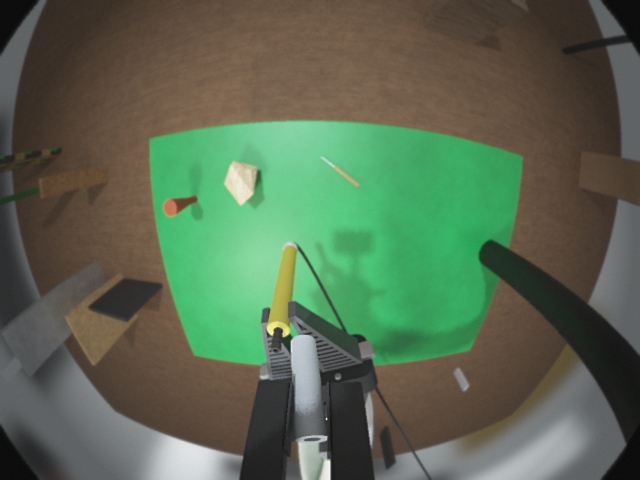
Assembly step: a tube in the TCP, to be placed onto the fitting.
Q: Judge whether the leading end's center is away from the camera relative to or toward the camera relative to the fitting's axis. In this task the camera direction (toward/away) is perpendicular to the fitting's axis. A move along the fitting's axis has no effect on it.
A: Toward
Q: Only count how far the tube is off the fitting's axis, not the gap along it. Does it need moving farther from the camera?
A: Yes.
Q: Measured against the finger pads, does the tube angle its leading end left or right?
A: Left
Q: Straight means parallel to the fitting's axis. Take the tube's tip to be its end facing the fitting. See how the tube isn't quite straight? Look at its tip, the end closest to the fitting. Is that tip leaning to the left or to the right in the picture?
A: Left
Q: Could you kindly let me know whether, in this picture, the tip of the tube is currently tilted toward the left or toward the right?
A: The tip is tilted toward the left.
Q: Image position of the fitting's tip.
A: (275, 350)
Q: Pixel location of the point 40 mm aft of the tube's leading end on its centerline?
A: (310, 419)
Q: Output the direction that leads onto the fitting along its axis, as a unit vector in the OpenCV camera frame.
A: [-0.04, -0.41, 0.91]
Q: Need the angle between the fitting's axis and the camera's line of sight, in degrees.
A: 52°
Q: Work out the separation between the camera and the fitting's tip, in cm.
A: 12.2 cm
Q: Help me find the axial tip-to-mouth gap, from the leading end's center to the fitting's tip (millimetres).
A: 1.0 mm
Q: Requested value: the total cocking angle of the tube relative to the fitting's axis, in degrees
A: 4°
